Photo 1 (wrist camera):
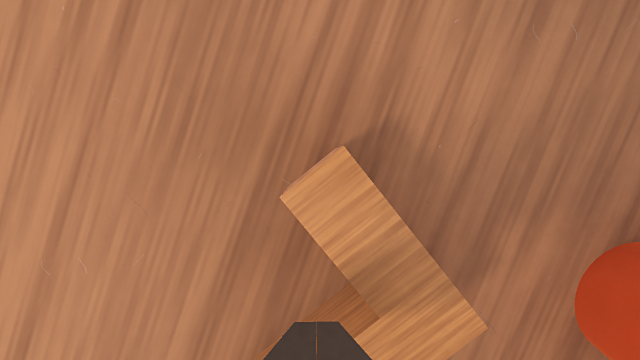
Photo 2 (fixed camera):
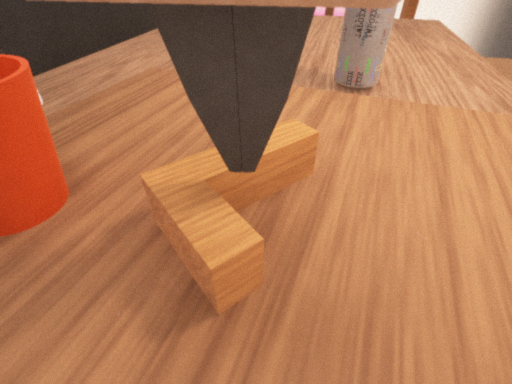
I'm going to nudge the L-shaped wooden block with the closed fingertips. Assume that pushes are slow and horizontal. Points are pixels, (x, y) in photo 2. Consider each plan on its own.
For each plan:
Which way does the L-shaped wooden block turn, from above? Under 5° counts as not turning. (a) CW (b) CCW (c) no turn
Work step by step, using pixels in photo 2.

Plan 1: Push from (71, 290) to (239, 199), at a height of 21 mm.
Center of mass: (232, 191)
Looking along the push, its line passes 11 mm right of the center of mass.
Pushing on the right turns it counterclockwise.
Answer: b

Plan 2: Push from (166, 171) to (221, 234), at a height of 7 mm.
Center of mass: (232, 191)
Looking along the push, its line passes 19 mm right of the center of mass.
Pushing on the right turns it counterclockwise.
Answer: b

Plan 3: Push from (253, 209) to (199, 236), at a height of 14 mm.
Center of mass: (232, 191)
Looking along the push, its line passes 17 mm left of the center of mass.
Pushing on the left turns it clockwise.
Answer: a

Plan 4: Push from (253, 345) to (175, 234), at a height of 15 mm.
Center of mass: (232, 191)
Looking along the push, its line passes 42 mm left of the center of mass.
Pushing on the left turns it clockwise.
Answer: a

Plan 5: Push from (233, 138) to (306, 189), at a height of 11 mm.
Center of mass: (232, 191)
Looking along the push, its line passes 43 mm left of the center of mass.
Pushing on the left turns it clockwise.
Answer: a

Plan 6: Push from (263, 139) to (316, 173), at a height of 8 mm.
Center of mass: (232, 191)
Looking along the push, its line passes 64 mm left of the center of mass.
Pushing on the left turns it clockwise.
Answer: a
